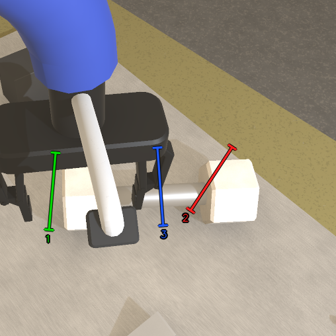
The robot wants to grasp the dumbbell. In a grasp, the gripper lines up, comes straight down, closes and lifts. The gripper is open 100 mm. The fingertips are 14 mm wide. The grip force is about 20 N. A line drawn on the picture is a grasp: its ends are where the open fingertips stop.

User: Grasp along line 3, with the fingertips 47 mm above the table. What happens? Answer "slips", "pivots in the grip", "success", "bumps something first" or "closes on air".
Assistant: closes on air
